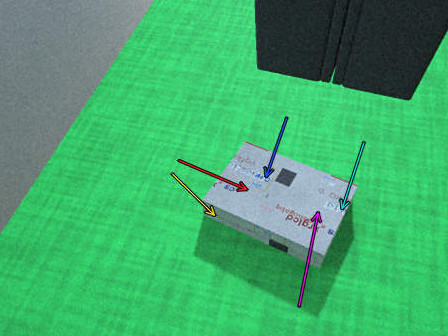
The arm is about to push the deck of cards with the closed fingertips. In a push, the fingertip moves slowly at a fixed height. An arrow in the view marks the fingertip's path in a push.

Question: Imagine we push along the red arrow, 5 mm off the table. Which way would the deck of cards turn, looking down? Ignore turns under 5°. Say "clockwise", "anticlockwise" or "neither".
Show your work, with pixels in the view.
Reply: The push goes from [178, 160] to [246, 189].
In the view, it goes mostly right.
The center of mass is at [279, 200].
The push's line passes through the center of mass.
Pushing right, through the center of mass, slides it with almost no turn.
Answer: neither
